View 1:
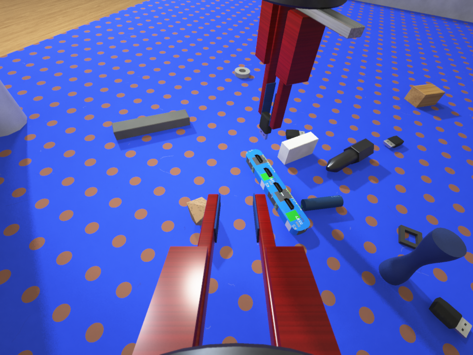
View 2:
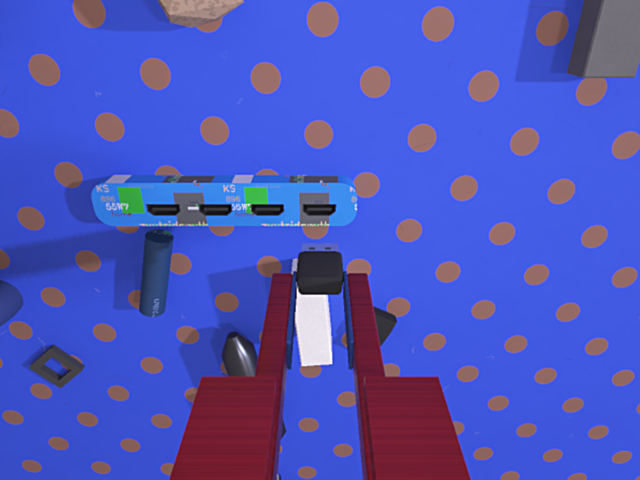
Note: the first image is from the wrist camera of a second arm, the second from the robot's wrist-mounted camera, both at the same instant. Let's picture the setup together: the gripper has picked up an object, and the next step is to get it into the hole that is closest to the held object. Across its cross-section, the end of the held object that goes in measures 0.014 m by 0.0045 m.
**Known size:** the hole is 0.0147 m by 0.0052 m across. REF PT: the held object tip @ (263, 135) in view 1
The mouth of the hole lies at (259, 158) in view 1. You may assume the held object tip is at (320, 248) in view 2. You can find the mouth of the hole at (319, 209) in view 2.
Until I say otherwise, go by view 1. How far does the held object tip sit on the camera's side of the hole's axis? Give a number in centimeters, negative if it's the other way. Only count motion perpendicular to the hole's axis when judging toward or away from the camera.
-0.01
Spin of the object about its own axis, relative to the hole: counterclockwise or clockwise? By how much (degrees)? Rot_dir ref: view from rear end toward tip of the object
0 degrees
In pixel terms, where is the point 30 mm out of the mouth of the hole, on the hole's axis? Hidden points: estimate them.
(262, 140)
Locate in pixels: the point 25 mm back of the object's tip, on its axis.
(267, 117)
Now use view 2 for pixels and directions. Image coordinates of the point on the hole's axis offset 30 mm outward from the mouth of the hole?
(319, 239)
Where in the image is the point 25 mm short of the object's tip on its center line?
(320, 282)
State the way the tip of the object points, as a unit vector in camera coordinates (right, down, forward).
[0.00, -0.46, 0.89]
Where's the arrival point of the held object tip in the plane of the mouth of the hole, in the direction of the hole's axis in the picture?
(320, 209)
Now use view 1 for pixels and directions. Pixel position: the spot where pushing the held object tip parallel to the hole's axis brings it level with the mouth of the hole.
(258, 158)
